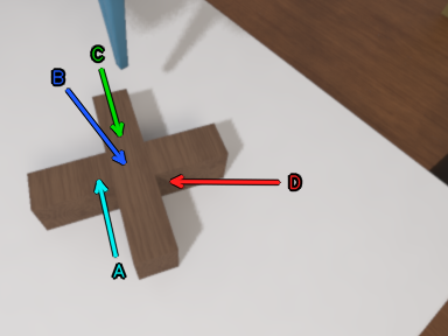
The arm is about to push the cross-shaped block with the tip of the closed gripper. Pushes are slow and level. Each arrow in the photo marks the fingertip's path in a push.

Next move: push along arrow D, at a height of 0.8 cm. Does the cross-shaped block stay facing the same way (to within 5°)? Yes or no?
No
